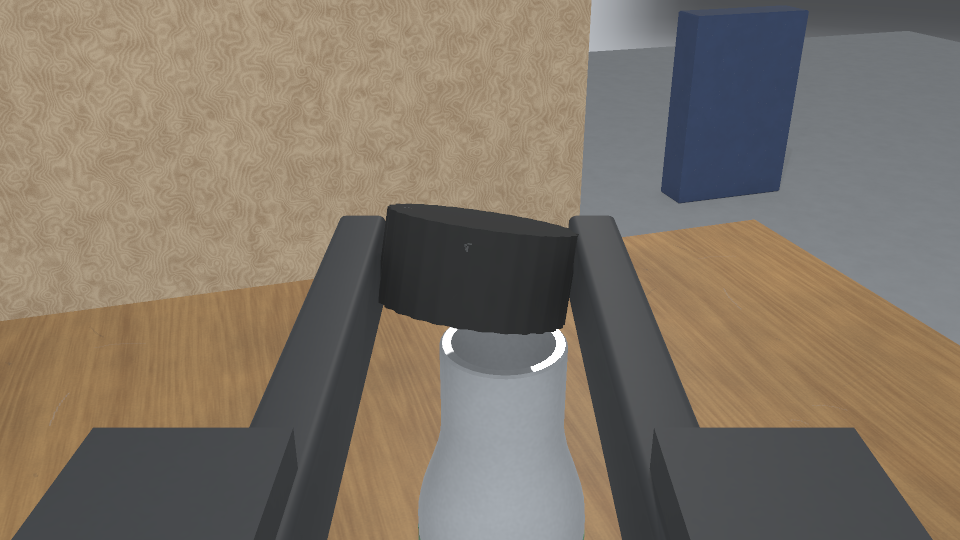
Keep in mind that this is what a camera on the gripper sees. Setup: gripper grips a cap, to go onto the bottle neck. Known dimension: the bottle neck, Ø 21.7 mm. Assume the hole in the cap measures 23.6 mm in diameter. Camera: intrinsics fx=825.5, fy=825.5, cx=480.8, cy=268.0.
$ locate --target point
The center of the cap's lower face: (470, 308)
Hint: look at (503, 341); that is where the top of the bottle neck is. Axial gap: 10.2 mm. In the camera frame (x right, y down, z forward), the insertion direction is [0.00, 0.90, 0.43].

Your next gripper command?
Swing the cap's upper end 8 degrees left and 17 degrees to the near side, pivoting on its lower end. Move the cap 5.3 mm right and 7.2 mm to the far side. Then slide it straight on.
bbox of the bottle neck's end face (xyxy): [442, 311, 565, 375]
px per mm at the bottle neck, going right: 5.9
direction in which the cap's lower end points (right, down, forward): [-0.14, 0.98, 0.16]
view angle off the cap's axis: 78 degrees
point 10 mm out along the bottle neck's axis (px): (504, 288)
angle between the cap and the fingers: 105 degrees
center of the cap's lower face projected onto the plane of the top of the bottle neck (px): (471, 364)
